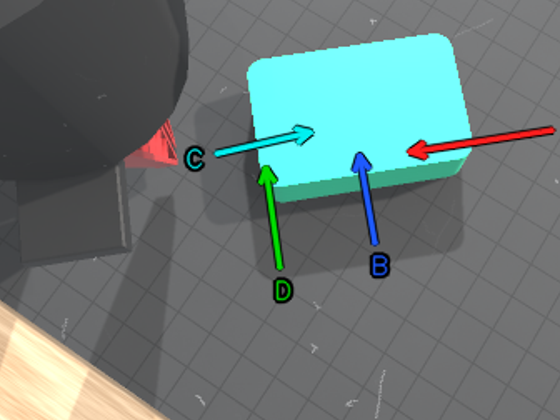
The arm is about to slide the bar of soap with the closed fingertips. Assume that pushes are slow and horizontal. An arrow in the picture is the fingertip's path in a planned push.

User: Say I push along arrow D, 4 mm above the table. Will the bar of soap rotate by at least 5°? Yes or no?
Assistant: Yes
